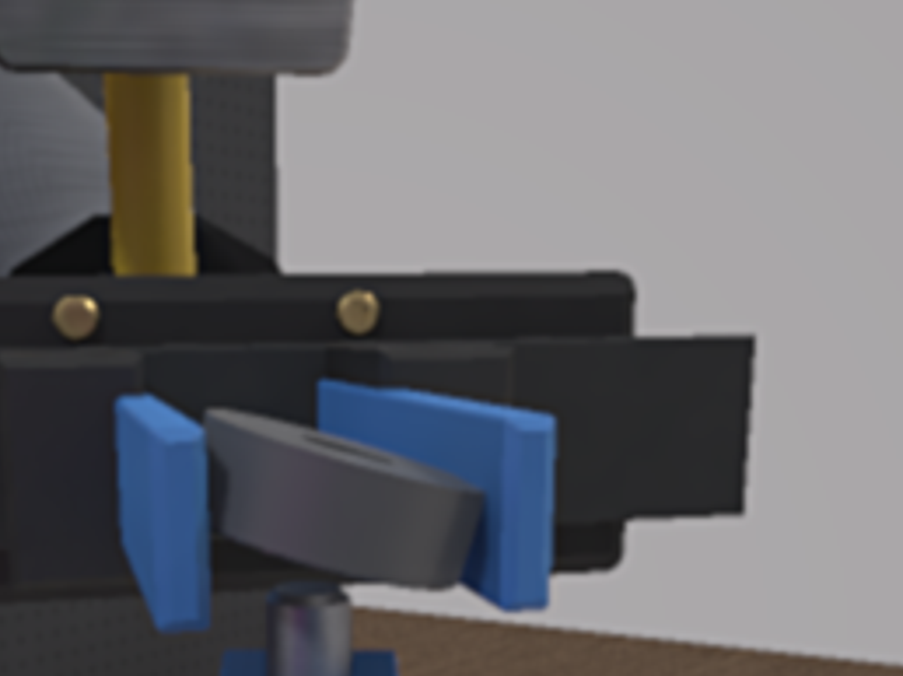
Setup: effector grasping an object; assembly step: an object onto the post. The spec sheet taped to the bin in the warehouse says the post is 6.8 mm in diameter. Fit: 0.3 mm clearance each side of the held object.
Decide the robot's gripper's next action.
Tilt the object's back end 16° to the left and 2° toward the viewer, pivoting on its leading end. Move the object 0.9 mm to the left and 0.9 mm away from the viewer. Then guide it straight on.
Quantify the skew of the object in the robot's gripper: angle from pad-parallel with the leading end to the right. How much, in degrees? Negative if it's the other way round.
-16
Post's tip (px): [308, 588]
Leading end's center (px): [319, 546]
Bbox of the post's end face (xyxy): [274, 581, 341, 595]
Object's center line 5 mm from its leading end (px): [337, 484]
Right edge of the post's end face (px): [341, 588]
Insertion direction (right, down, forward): [0.01, 0.96, 0.27]
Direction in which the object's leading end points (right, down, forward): [-0.27, 0.94, 0.23]
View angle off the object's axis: 82°
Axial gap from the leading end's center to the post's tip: 3.5 mm
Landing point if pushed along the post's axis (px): [319, 590]
